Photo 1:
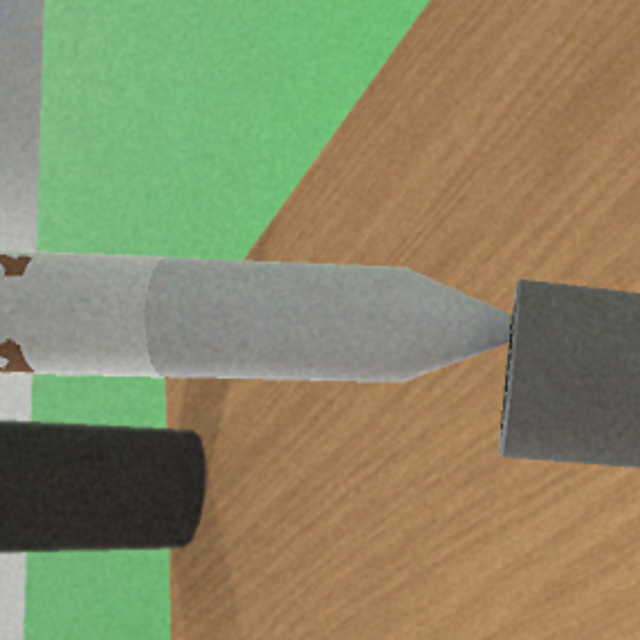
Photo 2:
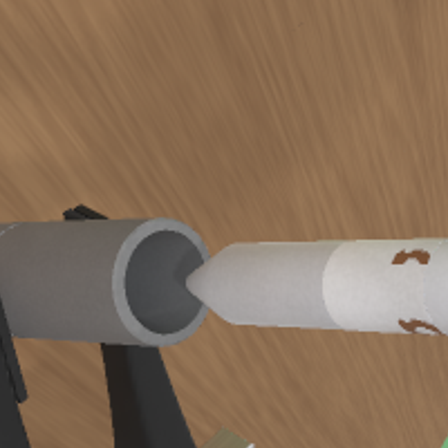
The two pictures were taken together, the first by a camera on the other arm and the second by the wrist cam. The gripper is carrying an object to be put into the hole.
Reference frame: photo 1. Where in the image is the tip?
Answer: (510, 328)
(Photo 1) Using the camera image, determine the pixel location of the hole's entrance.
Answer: (507, 367)
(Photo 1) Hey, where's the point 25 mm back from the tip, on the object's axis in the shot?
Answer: (283, 320)
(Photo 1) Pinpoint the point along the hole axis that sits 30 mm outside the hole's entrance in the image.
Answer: (238, 340)
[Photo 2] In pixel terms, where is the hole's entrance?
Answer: (167, 282)
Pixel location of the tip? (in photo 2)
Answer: (193, 282)
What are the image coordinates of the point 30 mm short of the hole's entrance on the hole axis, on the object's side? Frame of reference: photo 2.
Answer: (307, 284)
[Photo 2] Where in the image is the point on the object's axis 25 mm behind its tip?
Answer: (297, 284)
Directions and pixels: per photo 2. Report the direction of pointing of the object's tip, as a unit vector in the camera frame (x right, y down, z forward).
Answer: [-0.80, 0.01, 0.59]
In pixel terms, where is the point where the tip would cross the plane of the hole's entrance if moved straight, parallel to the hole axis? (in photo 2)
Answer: (192, 282)
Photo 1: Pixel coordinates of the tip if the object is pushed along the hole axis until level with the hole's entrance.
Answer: (512, 328)
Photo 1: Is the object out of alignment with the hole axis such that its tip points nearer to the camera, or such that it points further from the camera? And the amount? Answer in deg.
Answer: 2.6° nearer
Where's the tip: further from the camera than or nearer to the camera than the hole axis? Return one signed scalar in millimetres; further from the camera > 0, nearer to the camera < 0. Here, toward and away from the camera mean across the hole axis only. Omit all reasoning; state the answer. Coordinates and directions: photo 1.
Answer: -3
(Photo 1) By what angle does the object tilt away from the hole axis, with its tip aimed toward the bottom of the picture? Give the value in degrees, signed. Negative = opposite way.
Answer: -4.2
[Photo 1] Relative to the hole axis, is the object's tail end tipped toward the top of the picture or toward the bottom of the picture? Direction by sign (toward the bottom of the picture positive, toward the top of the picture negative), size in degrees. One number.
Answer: 4.2
